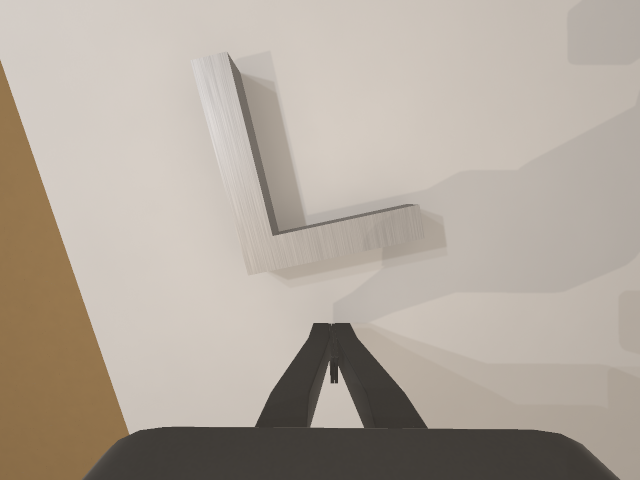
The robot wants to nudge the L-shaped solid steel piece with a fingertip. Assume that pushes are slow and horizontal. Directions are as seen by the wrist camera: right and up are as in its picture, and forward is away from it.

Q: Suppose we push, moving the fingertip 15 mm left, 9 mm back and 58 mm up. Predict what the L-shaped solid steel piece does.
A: It slides along with almost no turn.
